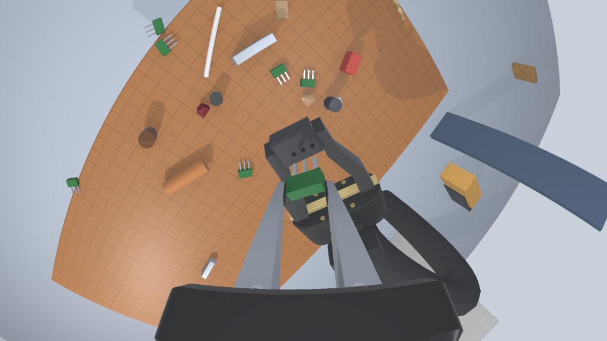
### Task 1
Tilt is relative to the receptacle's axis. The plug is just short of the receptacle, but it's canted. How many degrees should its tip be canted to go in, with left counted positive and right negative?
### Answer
+6°

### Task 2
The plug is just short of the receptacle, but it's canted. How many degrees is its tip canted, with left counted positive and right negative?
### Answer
-6°

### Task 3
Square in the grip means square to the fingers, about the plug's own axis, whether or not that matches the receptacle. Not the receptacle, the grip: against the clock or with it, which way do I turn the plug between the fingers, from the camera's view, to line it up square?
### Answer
with

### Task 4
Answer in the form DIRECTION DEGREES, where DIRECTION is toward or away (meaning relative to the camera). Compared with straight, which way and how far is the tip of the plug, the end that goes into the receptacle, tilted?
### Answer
toward 10

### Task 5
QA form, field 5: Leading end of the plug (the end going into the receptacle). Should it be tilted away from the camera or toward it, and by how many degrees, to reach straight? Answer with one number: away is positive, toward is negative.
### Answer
10°

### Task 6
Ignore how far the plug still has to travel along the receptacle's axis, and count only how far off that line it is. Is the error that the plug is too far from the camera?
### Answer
Yes

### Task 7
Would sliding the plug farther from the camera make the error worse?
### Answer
Yes

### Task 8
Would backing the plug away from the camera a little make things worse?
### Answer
Yes
